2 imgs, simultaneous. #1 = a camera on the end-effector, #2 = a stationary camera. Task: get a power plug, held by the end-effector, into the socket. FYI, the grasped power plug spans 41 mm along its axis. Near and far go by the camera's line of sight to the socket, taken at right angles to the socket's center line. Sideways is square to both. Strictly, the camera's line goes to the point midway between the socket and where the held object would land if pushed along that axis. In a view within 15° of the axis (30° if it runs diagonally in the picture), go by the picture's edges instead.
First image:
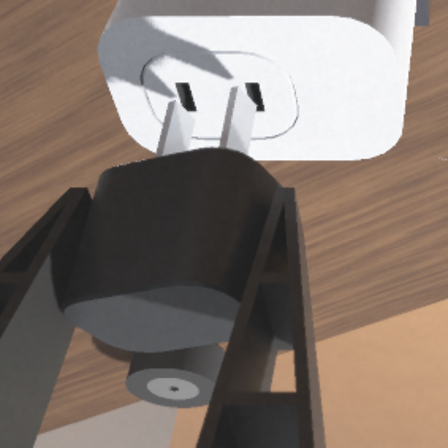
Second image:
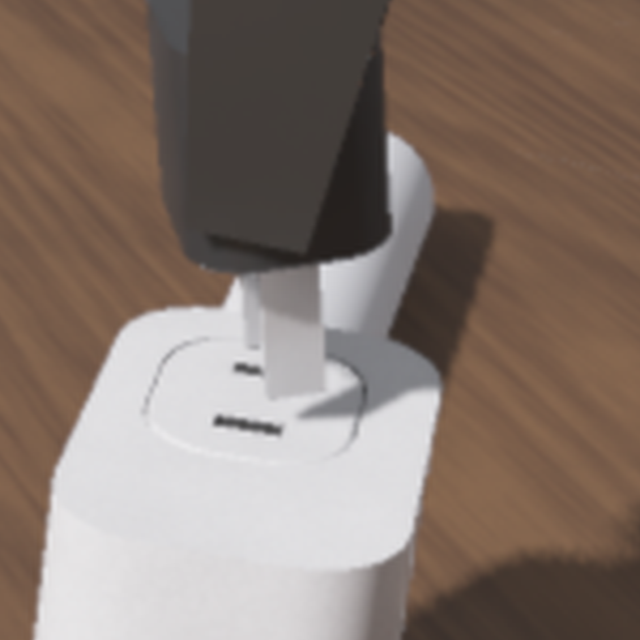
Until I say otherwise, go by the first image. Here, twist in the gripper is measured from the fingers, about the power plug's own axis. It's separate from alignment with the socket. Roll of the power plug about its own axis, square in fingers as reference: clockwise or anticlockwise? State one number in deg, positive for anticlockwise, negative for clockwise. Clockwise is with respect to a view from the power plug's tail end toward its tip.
19
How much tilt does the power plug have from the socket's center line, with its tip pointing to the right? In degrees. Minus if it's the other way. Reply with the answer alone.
-5
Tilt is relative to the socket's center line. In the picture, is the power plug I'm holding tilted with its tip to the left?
Yes
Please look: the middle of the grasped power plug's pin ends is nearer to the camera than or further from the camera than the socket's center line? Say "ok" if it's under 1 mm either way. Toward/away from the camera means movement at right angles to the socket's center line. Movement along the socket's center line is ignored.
nearer
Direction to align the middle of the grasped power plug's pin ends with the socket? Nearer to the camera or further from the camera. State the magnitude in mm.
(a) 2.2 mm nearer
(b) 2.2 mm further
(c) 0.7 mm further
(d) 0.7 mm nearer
b
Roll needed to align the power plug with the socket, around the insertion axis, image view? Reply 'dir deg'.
cw 19
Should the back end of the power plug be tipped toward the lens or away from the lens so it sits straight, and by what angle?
Toward the lens, 10°
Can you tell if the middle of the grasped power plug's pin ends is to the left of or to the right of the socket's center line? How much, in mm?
left, 1.0 mm
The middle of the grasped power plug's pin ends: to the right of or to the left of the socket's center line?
left
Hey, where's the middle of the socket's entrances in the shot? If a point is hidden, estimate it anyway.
x=220, y=97
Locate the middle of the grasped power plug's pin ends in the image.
x=213, y=102
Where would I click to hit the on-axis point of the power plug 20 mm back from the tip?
x=192, y=199
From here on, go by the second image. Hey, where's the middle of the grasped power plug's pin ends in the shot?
x=284, y=369
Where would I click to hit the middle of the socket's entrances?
x=257, y=398
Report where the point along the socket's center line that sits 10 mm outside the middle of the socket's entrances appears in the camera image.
x=269, y=313
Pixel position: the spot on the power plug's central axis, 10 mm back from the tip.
x=279, y=283
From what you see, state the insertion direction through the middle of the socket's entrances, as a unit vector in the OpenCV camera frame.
[-0.16, 0.94, 0.30]
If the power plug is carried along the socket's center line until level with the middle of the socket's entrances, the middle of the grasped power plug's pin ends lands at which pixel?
x=280, y=402
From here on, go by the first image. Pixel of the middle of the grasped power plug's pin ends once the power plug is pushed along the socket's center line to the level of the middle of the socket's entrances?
x=217, y=87
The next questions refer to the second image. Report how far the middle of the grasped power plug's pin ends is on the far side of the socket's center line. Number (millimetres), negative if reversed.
-0.2
